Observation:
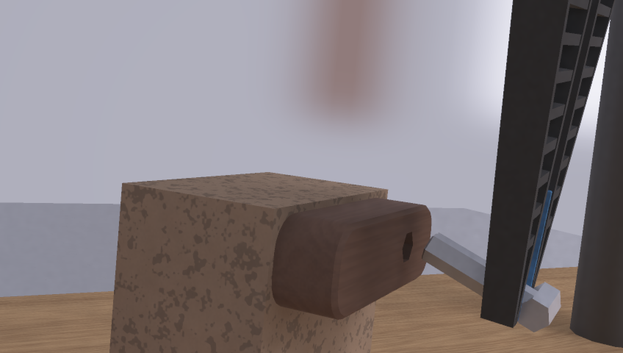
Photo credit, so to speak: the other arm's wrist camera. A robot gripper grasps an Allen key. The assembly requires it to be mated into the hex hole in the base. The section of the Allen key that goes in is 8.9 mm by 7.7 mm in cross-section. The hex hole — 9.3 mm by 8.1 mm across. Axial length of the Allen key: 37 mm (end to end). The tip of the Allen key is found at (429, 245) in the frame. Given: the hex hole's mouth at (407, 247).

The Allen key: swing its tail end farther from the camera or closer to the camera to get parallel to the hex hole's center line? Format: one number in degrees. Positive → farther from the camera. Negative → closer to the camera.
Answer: -4

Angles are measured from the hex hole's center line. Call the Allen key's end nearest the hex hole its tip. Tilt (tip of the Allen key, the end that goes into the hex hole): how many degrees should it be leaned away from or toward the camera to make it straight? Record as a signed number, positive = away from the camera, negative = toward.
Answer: 4°

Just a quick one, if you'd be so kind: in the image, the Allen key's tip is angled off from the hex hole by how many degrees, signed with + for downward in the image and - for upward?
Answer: -21°

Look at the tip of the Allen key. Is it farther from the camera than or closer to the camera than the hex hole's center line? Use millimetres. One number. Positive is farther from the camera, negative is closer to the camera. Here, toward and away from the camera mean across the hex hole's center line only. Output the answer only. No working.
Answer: -0.5

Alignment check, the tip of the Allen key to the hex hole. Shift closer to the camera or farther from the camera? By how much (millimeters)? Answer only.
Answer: Farther, 0.5 mm
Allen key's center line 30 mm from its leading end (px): (527, 304)
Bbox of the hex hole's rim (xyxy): [402, 232, 412, 262]
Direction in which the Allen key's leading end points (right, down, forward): [-0.80, -0.48, 0.36]
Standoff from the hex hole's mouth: 6.0 mm
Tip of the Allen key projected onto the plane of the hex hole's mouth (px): (408, 241)
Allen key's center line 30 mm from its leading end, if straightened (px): (541, 264)
